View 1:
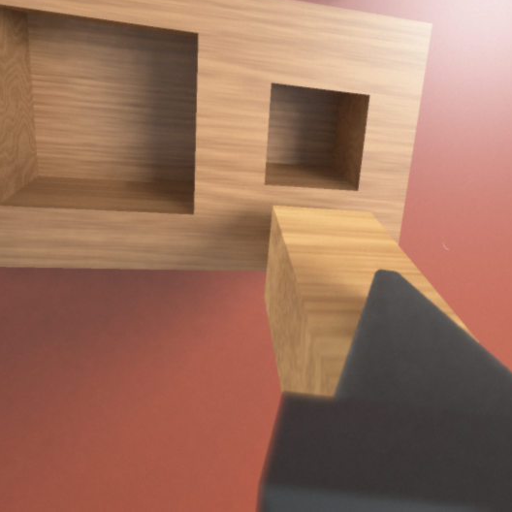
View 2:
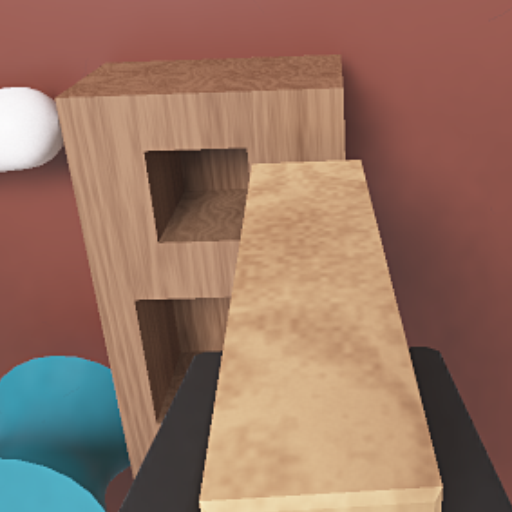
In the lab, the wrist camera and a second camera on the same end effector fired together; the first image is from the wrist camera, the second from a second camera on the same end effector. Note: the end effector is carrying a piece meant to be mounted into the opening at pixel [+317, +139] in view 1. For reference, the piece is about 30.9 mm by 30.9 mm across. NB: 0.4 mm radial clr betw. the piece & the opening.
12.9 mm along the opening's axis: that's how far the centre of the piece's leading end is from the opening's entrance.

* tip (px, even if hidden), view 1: x=316, y=253
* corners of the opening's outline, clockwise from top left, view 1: x=271, y=82, x=370, y=94, x=358, y=191, x=264, y=184
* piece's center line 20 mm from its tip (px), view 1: x=328, y=280
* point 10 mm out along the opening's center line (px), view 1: x=323, y=144
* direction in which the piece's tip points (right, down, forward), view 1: [-0.25, -0.39, 0.89]
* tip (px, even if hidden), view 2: x=308, y=208
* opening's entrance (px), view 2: x=201, y=196
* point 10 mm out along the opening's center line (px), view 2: x=195, y=210
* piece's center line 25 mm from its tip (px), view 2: x=310, y=251
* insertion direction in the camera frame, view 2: [0.00, -0.39, 0.92]
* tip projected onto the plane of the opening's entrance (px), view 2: x=309, y=191
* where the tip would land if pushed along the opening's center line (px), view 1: x=309, y=240

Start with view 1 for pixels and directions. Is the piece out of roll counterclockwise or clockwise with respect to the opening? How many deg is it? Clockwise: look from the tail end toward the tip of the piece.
0.8° clockwise

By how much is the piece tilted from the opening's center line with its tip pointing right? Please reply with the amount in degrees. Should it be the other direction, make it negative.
1.3

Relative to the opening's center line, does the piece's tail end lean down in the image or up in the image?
down

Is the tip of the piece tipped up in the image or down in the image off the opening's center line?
up

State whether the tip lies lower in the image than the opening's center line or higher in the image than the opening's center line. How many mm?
34.1 mm lower

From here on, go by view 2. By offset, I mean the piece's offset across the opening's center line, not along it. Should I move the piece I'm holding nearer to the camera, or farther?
I should move it farther.
